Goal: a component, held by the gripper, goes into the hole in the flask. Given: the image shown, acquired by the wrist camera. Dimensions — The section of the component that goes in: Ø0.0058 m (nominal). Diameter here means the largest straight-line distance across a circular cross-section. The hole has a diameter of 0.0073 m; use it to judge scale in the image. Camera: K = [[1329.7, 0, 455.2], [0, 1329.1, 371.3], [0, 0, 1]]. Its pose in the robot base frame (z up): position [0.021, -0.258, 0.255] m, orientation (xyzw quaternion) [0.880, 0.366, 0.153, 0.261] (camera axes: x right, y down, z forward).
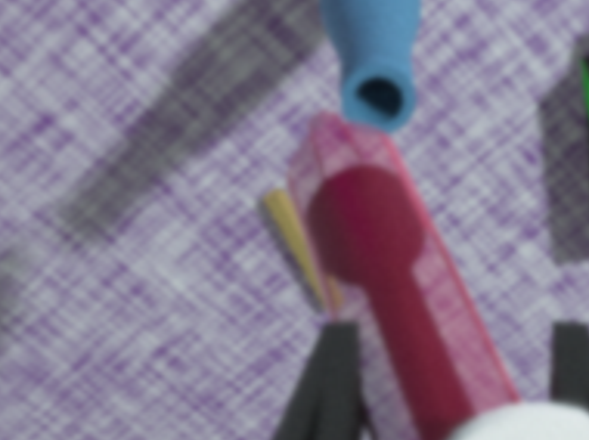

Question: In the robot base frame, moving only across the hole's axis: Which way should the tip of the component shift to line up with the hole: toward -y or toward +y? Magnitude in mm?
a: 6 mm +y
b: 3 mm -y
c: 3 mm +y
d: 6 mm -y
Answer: a
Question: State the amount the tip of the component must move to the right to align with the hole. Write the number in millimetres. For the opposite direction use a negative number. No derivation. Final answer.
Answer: 8
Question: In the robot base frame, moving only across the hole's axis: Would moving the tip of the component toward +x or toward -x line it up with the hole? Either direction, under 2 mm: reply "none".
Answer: +x
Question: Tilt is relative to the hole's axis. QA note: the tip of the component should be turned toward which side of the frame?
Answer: Right
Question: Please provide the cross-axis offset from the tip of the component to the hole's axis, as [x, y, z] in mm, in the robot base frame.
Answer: [4.8, 5.9, 0.0]
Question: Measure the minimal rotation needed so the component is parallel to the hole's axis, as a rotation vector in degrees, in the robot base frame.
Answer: [7, -7, 0]
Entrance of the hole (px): (378,100)
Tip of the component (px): (325,125)
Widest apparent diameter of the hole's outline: 51 px
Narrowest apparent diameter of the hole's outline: 47 px
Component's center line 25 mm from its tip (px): (359,211)
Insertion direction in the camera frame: [-0.08, -0.57, 0.82]
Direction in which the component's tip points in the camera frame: [-0.25, -0.57, 0.79]
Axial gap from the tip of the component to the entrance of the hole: 7 mm
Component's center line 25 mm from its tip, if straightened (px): (324,211)
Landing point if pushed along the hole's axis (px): (325,106)
